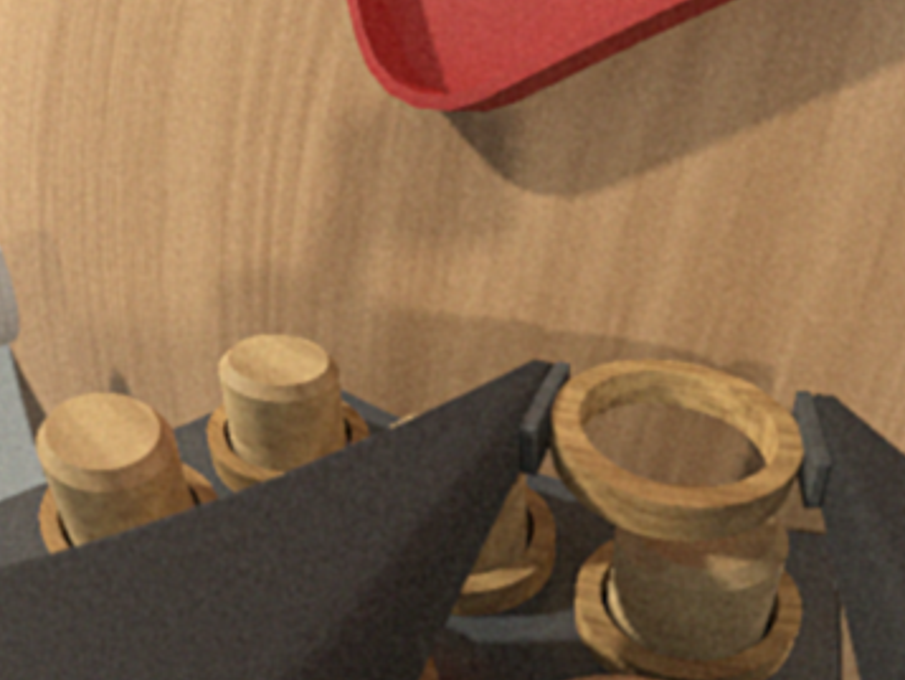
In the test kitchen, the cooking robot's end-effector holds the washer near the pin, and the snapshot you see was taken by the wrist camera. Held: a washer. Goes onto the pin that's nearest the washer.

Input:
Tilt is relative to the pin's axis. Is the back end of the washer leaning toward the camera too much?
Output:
Yes
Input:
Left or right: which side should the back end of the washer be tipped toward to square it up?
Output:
Left
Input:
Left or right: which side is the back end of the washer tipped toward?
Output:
Right
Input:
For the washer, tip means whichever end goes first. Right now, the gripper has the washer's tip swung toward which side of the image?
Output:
Left
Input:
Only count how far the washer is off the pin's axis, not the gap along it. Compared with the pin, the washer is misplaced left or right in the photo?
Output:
Left
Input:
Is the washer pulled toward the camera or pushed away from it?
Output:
pushed
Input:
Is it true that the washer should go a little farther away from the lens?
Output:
No
